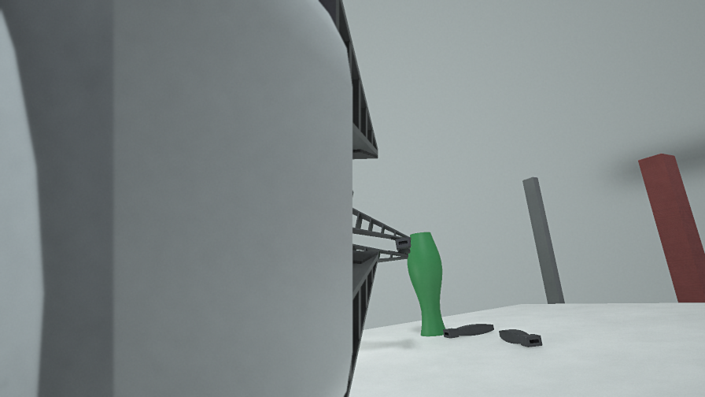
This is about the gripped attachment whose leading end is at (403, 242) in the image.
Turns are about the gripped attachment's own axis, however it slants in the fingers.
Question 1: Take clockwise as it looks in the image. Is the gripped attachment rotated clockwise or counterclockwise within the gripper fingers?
Counterclockwise

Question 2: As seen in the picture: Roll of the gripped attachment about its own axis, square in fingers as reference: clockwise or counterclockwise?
Counterclockwise

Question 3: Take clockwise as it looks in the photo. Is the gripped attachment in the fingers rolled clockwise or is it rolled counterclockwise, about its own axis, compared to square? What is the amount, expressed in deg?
19° counterclockwise

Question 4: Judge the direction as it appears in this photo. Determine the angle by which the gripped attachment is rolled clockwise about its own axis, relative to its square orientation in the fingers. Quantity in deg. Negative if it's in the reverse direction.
-19
